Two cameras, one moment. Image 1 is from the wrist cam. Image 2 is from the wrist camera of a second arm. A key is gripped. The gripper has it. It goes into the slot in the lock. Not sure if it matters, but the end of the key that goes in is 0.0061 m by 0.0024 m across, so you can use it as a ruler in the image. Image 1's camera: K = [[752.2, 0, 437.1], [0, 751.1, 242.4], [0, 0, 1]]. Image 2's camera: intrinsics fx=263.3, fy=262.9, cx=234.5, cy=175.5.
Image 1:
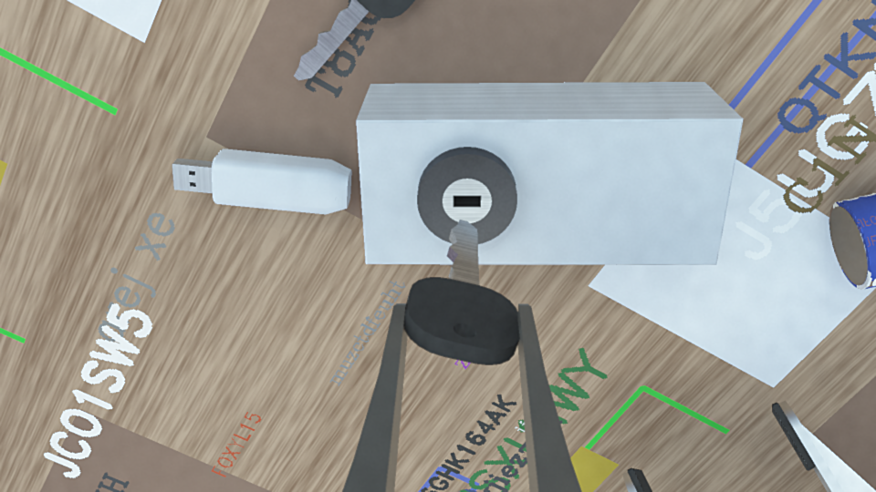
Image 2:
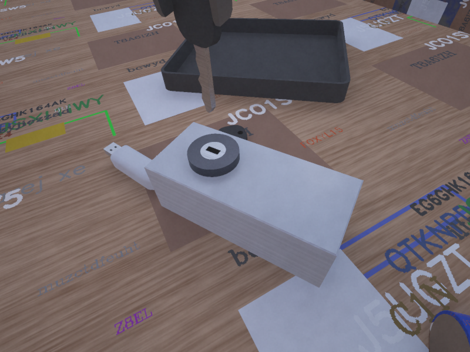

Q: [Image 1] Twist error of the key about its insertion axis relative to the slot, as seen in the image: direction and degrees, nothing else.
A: clockwise 15°
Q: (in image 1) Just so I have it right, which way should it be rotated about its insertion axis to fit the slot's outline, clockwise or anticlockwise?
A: Anticlockwise
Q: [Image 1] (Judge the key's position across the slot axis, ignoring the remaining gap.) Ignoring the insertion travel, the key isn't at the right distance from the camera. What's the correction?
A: Move it farther from the camera.
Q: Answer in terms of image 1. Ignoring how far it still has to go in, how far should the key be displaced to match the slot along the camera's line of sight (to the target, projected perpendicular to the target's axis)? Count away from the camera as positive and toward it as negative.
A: +3.2 mm
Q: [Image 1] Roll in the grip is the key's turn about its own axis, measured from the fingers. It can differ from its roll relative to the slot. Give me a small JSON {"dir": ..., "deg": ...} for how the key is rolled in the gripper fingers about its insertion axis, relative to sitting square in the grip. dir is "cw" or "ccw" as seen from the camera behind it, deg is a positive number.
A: {"dir": "cw", "deg": 15}
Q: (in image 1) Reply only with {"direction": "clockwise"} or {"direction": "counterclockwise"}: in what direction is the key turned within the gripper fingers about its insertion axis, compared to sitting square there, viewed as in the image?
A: {"direction": "clockwise"}
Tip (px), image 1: x=462, y=225
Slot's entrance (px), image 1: x=467, y=201
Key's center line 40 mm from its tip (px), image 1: x=462, y=326
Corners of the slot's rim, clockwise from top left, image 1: x=453, y=195, x=481, y=195, x=481, y=207, x=453, y=207
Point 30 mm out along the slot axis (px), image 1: x=467, y=260
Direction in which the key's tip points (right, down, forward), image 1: [0.03, -0.46, 0.89]
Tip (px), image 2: x=209, y=110
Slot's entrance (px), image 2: x=213, y=150
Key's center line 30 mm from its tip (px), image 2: x=199, y=36
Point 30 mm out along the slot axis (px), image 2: x=204, y=93
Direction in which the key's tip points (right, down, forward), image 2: [0.05, 0.66, 0.75]
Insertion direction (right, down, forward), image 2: [0.05, 0.66, 0.75]
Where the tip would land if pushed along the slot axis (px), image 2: x=214, y=145
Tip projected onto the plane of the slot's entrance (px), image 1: x=462, y=189
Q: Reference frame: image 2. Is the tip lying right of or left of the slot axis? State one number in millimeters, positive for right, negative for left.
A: 1.2
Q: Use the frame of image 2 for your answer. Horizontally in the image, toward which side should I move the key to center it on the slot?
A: The left.
